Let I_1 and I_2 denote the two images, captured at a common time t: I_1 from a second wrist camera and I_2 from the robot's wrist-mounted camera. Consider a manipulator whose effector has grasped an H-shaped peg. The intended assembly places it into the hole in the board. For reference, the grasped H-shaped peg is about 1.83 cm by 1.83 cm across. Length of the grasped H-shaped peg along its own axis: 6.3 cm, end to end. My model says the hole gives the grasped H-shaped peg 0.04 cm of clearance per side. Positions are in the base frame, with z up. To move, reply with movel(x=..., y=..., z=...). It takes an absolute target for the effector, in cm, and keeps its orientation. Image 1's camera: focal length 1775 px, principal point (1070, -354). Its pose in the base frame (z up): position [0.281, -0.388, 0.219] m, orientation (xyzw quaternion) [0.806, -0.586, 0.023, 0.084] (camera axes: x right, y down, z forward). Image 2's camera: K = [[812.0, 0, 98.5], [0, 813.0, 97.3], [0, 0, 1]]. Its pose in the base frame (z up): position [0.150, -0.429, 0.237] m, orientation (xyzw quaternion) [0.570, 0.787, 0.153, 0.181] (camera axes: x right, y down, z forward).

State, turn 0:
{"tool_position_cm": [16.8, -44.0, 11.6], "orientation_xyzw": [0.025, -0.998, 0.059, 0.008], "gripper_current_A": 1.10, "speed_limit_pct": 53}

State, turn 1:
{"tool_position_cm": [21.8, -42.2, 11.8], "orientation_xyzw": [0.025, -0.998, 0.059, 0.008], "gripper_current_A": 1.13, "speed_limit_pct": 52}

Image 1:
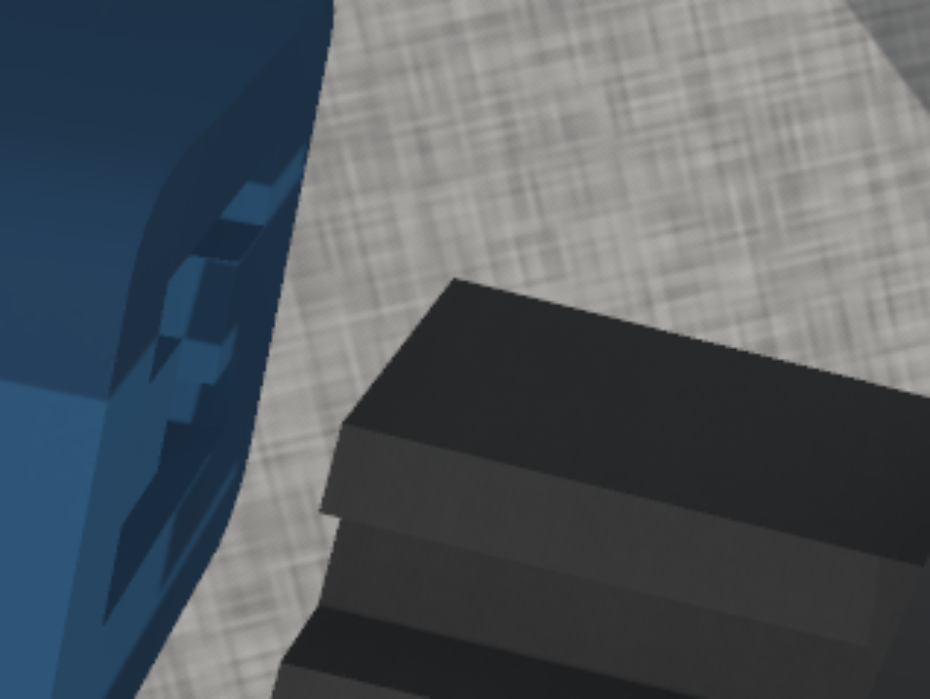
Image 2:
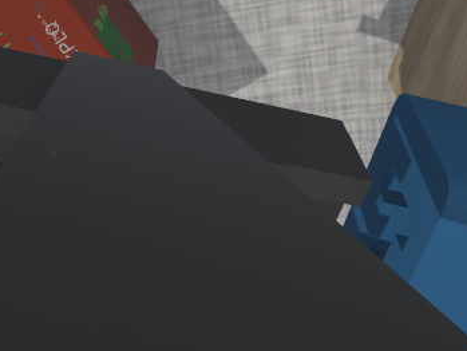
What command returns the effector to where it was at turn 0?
movel(x=16.8, y=-44.0, z=11.6)
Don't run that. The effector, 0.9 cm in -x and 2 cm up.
movel(x=20.9, y=-42.2, z=13.8)
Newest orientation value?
[0.025, -0.998, 0.059, 0.008]
